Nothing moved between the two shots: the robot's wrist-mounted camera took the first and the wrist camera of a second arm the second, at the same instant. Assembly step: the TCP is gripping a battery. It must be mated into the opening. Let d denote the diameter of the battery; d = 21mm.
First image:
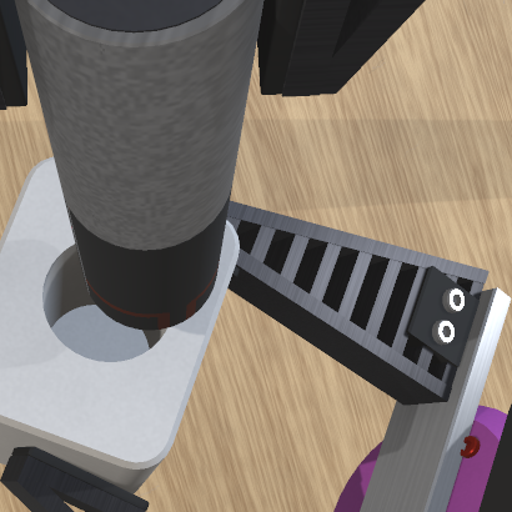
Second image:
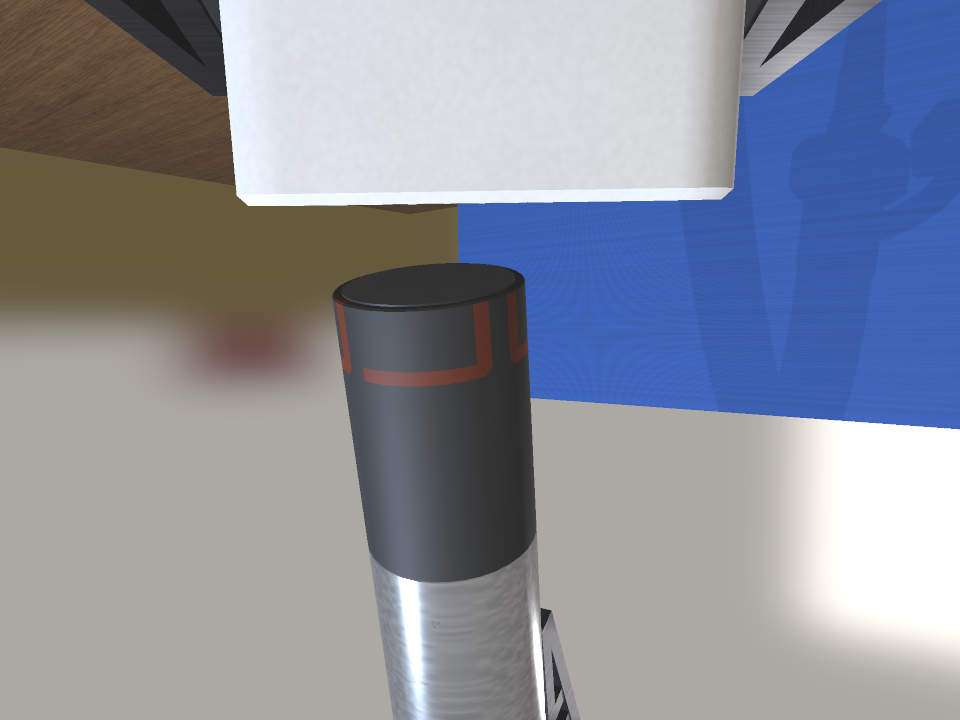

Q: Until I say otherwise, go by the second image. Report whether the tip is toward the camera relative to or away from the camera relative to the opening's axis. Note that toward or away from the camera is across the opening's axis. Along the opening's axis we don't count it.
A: toward

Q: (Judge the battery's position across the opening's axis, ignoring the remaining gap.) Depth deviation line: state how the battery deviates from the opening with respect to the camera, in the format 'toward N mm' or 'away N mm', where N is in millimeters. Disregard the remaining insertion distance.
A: toward 4.4 mm

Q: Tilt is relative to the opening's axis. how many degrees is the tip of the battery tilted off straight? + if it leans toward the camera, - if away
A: +6.8°

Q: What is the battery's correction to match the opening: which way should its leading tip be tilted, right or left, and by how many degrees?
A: Right, 3.3 degrees

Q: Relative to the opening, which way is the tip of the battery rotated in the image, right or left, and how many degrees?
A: Left, 3.3 degrees
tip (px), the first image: [150, 266]
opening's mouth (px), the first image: [108, 298]
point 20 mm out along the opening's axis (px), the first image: [118, 249]
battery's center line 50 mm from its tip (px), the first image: [142, 75]
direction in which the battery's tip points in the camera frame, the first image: [0.03, 0.16, 0.99]
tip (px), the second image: [428, 281]
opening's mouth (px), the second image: [468, 203]
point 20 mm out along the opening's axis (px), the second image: [472, 374]
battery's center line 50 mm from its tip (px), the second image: [463, 646]
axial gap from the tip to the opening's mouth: 8.3 mm
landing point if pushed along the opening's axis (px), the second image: [426, 203]
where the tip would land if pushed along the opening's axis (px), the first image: [144, 285]

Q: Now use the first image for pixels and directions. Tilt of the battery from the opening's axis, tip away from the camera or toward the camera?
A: away

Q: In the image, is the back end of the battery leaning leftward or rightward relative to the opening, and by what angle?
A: Leftward, 7.3°
